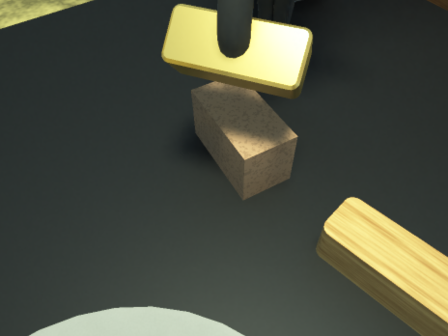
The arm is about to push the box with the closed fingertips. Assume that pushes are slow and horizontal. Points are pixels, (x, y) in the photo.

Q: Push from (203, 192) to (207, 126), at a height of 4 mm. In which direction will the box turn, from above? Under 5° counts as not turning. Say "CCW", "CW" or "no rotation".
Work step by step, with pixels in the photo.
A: In the photo, it goes mostly up.
The center of mass is at (240, 134). Projected to the push's height, it's at (240, 149).
The push's line passes left of the center of mass.
Pushing up, left of the center of mass, turns it clockwise.
Answer: CW
